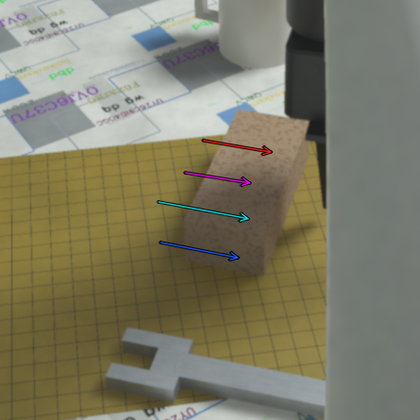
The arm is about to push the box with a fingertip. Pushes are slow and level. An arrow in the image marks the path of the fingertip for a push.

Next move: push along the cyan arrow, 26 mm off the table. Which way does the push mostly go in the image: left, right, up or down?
right

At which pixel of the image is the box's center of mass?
(250, 187)

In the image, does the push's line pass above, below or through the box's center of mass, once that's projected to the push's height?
Below it

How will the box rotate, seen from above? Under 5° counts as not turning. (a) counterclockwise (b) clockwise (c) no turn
a
